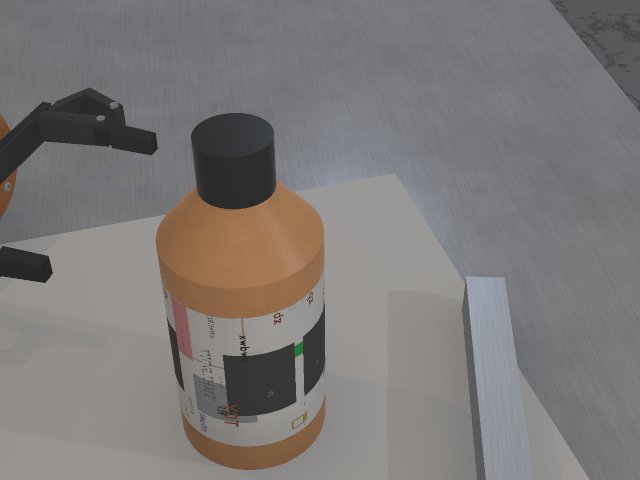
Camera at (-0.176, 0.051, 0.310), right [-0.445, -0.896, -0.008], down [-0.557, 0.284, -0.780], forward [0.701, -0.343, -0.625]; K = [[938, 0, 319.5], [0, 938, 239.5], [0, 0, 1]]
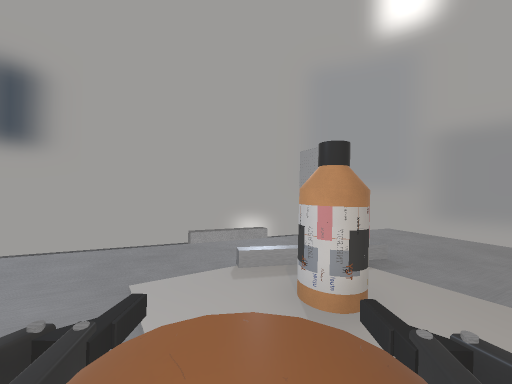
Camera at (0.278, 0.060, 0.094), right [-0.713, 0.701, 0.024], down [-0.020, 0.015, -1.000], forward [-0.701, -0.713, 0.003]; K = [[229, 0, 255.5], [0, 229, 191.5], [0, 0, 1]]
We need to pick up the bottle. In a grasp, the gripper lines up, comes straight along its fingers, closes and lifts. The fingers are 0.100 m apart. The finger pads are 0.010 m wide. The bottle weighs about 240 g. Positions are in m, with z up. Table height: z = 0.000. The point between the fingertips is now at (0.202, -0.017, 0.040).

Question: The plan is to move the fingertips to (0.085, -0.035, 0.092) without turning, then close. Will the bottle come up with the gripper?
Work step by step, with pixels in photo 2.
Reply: Open fingertips: (280, 194) and (393, 197)
Their height above the table: 0.092 m
Way in: clear.
The fingers overlap it by 0.022 m from their tips.
Width at the pads: 0.058 m
Once gripped, the pads press on it about 20° from head-on.
Weight: about 240 g
Center of mass: (332, 233)
The pads can hold that.
Answer: Yes
